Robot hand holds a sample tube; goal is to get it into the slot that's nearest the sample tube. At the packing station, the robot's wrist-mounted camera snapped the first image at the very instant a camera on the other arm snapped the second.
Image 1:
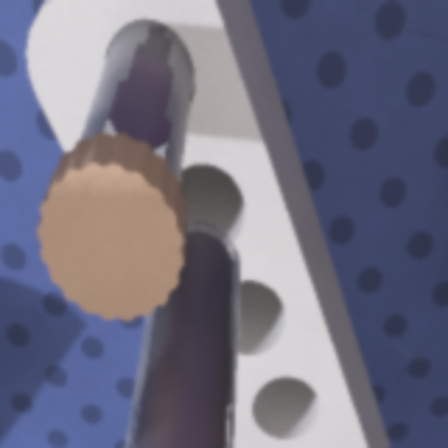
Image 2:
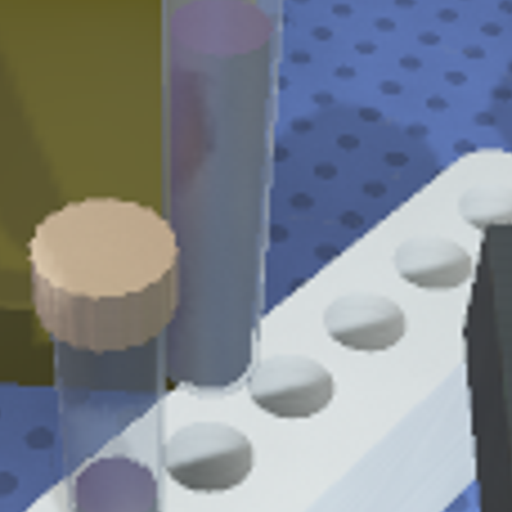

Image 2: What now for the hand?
It's lined up and straight, so push it straight in.
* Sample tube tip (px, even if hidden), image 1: (198, 266)
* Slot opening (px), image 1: (204, 211)
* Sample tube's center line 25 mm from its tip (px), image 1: (190, 344)
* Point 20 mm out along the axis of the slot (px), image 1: (199, 262)
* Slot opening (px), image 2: (208, 456)
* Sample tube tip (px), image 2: (209, 365)
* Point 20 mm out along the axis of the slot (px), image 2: (211, 374)
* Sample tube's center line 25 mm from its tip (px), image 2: (214, 244)
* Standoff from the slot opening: 22 mm
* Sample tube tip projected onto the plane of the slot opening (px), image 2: (207, 456)
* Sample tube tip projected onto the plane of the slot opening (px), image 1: (204, 209)

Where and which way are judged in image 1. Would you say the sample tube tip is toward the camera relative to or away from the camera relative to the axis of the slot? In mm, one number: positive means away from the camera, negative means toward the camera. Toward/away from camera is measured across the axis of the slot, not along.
0
